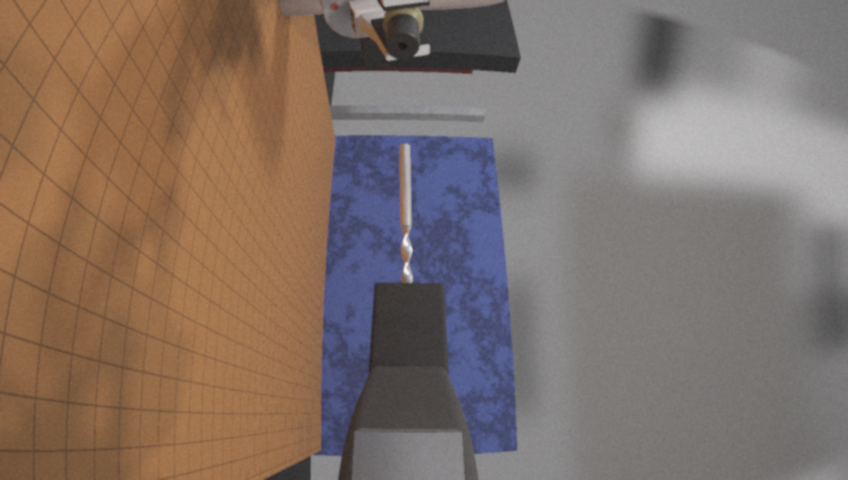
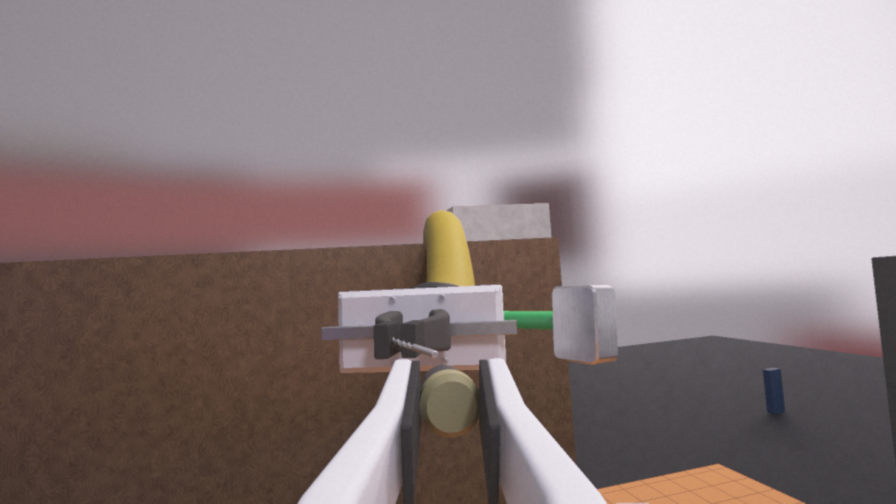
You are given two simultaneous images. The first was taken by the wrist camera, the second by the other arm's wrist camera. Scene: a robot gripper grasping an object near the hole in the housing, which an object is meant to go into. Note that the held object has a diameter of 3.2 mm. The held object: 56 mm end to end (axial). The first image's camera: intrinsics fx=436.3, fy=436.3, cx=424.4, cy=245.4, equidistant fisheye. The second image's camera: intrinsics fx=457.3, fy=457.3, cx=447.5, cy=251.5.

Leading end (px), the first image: (404, 145)
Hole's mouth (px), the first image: (402, 46)
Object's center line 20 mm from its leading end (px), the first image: (405, 209)
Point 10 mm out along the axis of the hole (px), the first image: (401, 60)
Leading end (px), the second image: (435, 354)
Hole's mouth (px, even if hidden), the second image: (442, 386)
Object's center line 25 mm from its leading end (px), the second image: (414, 347)
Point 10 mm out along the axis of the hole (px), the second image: (439, 380)
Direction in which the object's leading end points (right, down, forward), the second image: [0.44, -0.06, -0.90]
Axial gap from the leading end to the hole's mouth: 56.7 mm
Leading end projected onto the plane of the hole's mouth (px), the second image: (450, 381)
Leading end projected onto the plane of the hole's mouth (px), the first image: (406, 41)
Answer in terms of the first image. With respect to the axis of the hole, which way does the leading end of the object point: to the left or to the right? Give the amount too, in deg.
Left, 1°
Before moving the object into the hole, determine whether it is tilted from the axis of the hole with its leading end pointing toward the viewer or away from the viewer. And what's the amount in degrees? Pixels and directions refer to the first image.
Toward, 19°
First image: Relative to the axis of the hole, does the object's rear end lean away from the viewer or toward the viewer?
Away
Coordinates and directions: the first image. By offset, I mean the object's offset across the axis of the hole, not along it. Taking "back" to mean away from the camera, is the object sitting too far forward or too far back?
too far forward
